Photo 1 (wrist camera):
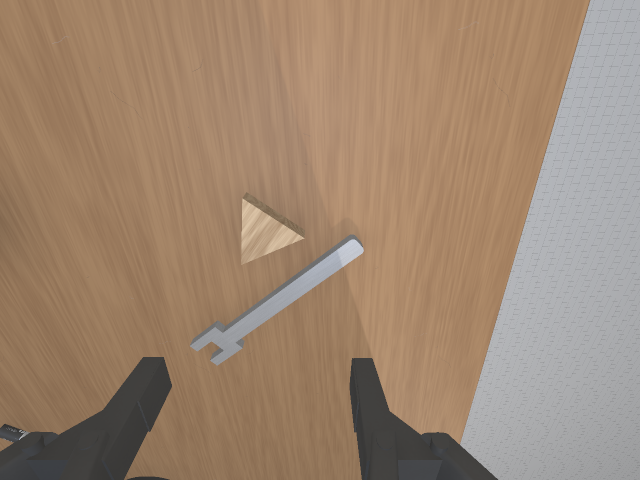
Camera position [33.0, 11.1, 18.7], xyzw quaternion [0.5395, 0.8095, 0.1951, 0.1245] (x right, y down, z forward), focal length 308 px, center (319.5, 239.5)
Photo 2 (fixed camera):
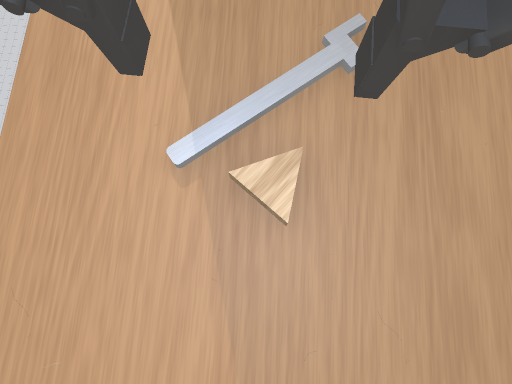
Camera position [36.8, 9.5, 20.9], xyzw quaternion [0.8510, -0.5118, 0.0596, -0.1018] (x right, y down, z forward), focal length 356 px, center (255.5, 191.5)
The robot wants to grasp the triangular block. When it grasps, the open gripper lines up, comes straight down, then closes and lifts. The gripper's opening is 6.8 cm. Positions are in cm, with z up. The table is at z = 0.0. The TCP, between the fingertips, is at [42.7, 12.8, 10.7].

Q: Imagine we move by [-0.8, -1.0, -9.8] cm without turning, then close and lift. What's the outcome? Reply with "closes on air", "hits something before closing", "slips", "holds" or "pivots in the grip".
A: holds

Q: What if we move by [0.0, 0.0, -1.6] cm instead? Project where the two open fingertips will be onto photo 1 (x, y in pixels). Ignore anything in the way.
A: [184, 340] and [346, 341]

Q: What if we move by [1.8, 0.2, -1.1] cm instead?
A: [176, 377] and [334, 378]
